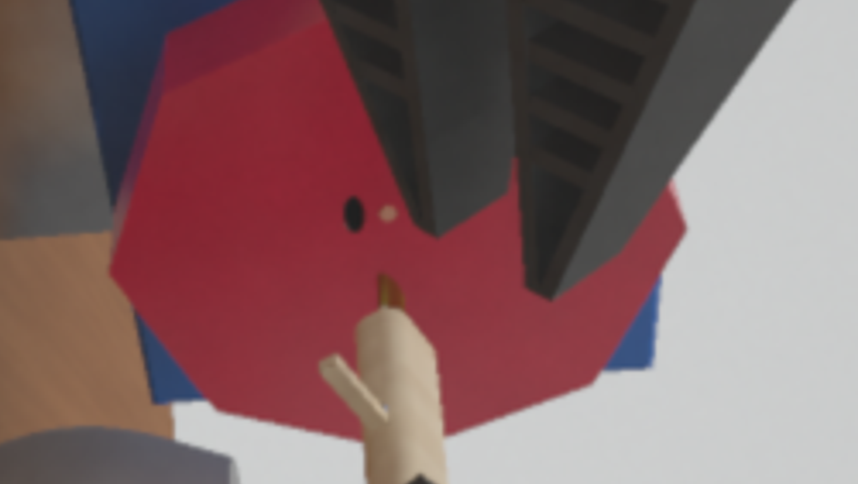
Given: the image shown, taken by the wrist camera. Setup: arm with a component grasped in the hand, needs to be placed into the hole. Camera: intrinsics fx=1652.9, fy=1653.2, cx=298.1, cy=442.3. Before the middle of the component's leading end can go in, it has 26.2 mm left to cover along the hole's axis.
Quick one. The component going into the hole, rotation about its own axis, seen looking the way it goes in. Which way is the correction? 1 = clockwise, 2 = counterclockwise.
1
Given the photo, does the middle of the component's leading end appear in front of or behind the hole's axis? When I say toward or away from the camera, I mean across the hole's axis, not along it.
In front
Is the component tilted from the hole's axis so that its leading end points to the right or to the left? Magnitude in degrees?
0°
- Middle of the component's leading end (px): (390, 287)
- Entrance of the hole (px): (354, 214)
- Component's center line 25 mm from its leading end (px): (404, 453)
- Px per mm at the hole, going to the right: 8.1
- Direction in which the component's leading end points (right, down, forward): [-0.02, -0.71, 0.70]
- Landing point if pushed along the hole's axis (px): (378, 144)
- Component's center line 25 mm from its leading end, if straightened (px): (404, 453)
